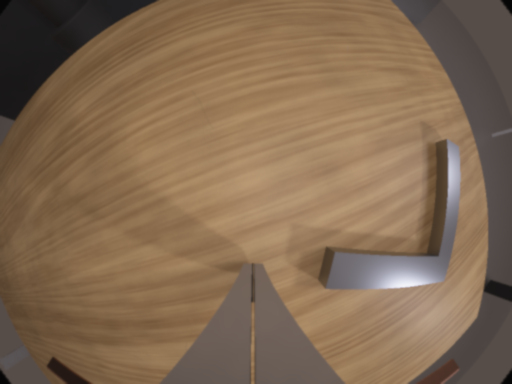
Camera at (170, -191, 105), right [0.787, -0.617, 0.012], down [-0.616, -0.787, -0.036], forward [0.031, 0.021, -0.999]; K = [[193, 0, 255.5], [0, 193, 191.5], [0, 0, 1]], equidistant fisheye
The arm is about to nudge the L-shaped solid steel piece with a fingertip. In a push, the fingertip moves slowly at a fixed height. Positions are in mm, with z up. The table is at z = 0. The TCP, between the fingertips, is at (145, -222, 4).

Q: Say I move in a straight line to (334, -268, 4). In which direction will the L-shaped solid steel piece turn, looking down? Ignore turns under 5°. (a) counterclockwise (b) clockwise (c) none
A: b
